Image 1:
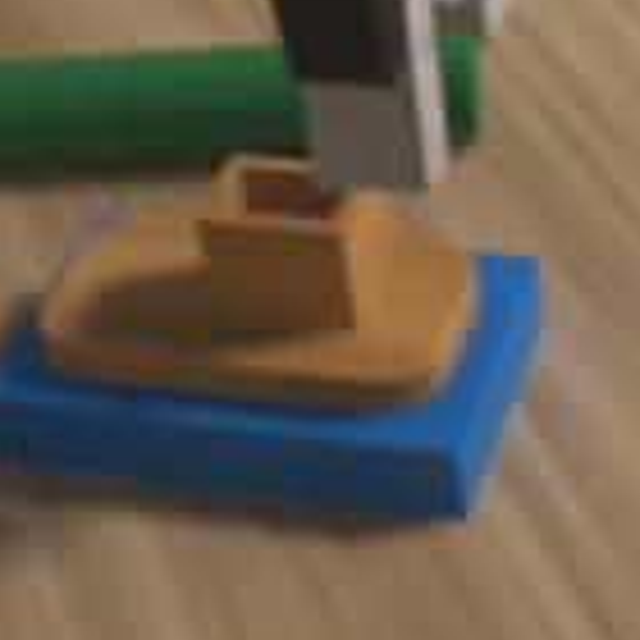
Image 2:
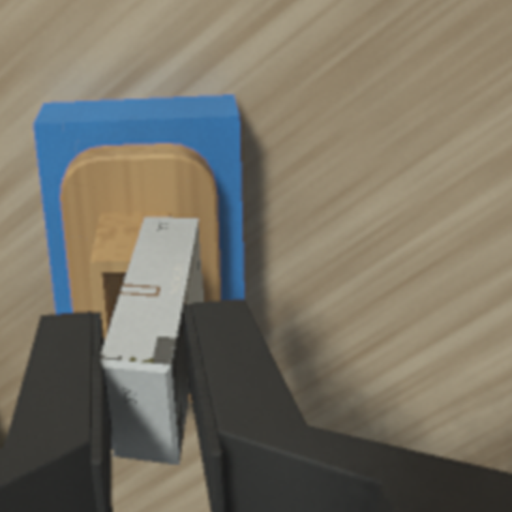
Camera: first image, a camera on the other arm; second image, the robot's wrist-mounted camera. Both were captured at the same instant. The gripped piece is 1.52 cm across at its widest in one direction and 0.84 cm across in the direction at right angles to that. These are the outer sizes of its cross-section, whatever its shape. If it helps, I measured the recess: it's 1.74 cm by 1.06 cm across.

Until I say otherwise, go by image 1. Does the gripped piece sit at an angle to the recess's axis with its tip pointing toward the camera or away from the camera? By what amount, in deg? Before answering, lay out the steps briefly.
Tip at (383, 178)
10 mm back along its center line: (373, 109)
If it were straight, that would be at (373, 114)
The difference has a component of 6.0 px away from the camera
At about 4.33 px/mm, that's 6.0 / 4.33 = 1.4 mm
Its rear end leans asin(1.4 / 10) = 8° that way, so its tip points toward the camera
=> toward, 8°
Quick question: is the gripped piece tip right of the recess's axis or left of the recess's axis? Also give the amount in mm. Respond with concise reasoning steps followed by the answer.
Tip at (383, 178), recess at (285, 193)
Gap along the axis ≈ 10.6 mm
Pushed straight in, it lands at (393, 242)
Its miss has a component of 98.0 px right
Scale that way ≈ 7.46 px/mm
Offset = 98.0 / 7.46 = 13.1 mm
=> right, 13.1 mm
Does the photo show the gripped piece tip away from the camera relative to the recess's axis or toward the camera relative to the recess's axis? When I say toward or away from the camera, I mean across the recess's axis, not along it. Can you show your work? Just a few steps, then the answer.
Image 1: tip at (383, 178), recess at (285, 193)
Image 2: tip at (175, 256), recess at (133, 312)
Let g be the gap along the axis, d the offset away from image 1's camera, and s the offset to the right in image 1
s ≈ 13.1 mm
In image 1 it looks -0.6 mm out along the axis: 0.82 g + 0.57 d - 0.02 s = -0.6
In image 2 it looks 5.9 mm across the axis (right is positive): -0.84 d - 0.55 s = 5.9
Solving: g = 10.4 mm, d = -15.6 mm
=> toward
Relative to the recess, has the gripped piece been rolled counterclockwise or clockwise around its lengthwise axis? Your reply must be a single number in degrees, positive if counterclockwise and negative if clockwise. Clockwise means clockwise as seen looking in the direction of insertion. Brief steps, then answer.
Across its tip, its midline runs from (332, 176) to (435, 180)
Matched to the recess, that would run from (332, 175) to (434, 181)
So it's rolled about 1° counterclockwise
=> 1
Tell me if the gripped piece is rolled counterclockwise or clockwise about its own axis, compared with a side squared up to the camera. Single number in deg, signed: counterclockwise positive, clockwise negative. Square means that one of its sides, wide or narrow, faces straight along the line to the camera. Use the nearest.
-22
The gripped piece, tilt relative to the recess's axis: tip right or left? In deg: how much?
left, 1°
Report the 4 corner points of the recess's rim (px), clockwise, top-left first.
(240, 165), (357, 175), (331, 221), (211, 210)
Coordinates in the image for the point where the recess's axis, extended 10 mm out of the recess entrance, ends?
(273, 133)
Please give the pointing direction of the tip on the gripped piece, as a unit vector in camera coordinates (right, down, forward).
[0.07, 0.88, 0.46]
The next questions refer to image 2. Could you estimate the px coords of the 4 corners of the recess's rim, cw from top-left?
(101, 272), (159, 271), (165, 351), (109, 351)
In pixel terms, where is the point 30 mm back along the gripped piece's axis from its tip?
(143, 401)
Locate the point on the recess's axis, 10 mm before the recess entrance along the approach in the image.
(130, 349)
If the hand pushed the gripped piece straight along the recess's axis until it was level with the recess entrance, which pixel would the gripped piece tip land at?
(174, 223)
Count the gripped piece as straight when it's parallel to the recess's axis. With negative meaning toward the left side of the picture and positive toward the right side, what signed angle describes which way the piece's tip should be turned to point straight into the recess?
-8°
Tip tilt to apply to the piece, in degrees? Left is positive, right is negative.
+8°
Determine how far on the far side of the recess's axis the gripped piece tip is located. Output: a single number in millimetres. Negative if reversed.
-19.3
